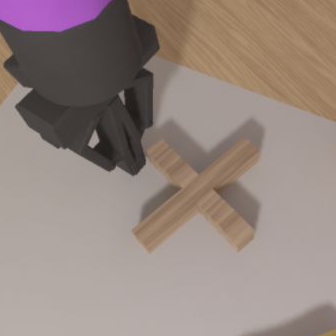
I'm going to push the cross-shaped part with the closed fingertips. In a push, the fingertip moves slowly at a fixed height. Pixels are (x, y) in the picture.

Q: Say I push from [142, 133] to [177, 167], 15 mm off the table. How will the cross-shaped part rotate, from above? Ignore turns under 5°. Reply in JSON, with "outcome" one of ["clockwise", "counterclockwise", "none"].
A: {"outcome": "none"}
